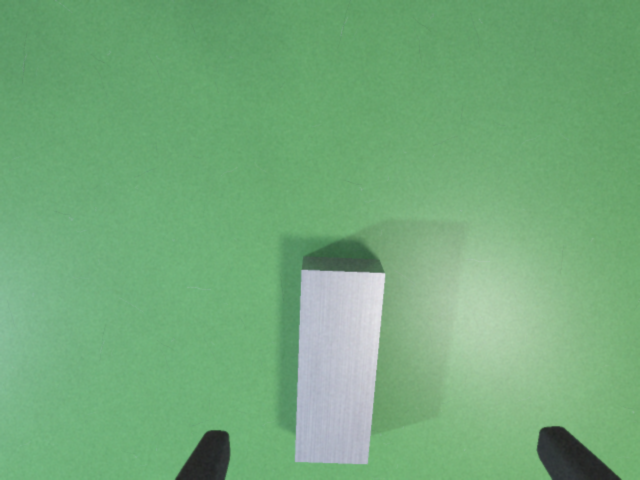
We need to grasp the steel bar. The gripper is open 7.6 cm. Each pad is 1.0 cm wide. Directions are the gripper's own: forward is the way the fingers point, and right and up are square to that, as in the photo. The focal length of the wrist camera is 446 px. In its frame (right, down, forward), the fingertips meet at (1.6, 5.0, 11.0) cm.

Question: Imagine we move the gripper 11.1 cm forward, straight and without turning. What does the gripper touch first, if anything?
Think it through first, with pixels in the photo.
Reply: Path of the gripper's tip: (383, 442) to (351, 277)
Height above the table: 15.2 cm to 4.0 cm
Nothing is in the way.
Answer: Nothing
